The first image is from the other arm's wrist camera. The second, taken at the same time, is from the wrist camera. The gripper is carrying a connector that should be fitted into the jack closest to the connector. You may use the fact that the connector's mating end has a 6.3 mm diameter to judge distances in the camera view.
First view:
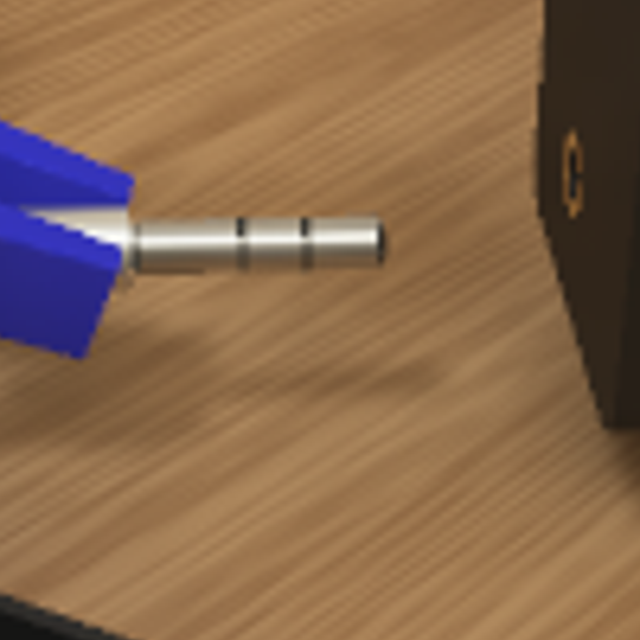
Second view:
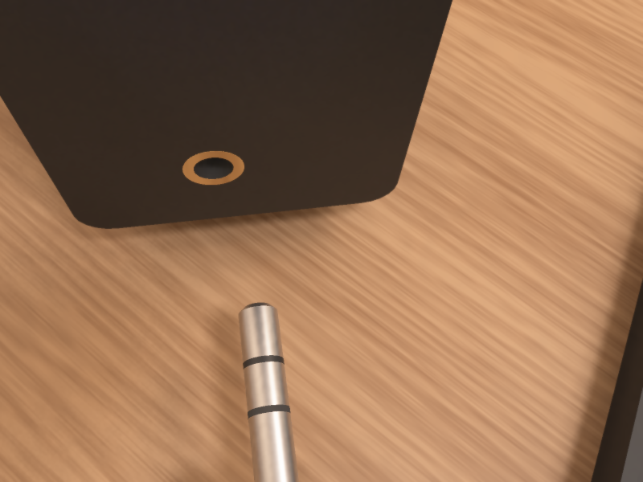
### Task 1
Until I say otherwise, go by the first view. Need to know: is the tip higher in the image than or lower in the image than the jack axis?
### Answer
Lower
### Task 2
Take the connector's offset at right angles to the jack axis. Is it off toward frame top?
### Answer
No
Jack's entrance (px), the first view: (573, 175)
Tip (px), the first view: (384, 242)
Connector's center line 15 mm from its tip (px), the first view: (258, 245)
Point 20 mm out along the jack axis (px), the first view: (409, 178)
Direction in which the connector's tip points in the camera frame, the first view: [0.98, -0.06, 0.17]
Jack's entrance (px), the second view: (213, 168)
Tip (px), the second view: (257, 307)
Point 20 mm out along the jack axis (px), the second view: (223, 277)
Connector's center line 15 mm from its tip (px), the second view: (267, 400)
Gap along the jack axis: 23.4 mm
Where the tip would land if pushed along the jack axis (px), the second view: (243, 183)
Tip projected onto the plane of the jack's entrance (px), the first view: (575, 237)
